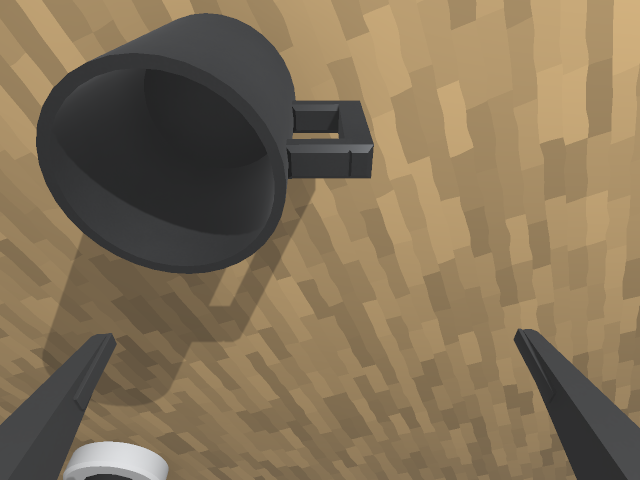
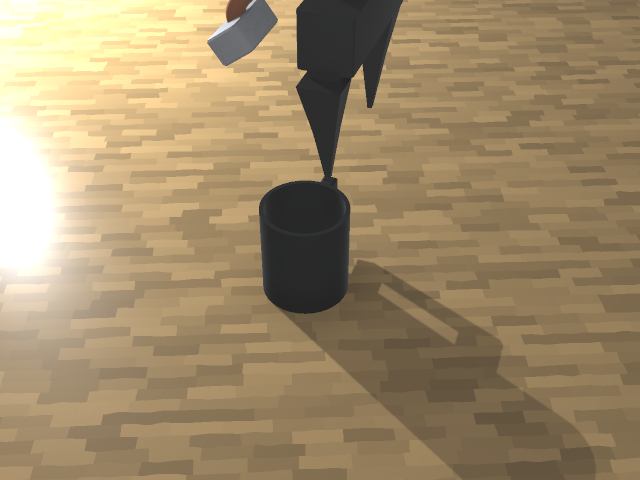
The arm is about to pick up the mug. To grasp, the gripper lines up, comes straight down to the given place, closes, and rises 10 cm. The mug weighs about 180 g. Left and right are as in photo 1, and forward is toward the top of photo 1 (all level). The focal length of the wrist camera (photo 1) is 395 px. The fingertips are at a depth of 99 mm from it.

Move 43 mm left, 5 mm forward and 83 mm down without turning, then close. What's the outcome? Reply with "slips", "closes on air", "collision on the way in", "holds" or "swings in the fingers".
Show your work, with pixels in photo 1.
Open fingertips: (87, 172) and (331, 170)
Their height above the table: 38 mm
Way in: clear.
The fingers overlap it by 43 mm from their tips.
Width at the pads: 65 mm
Once gripped, the pads press on it about 10° from head-on.
Weight: about 180 g
Center of mass: (217, 127), 19 mm horizontally from the middle of where it's gripped
The pads can hold that.
Answer: holds

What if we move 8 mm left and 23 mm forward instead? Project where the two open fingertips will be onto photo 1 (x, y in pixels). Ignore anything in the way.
(42, 268) and (506, 264)
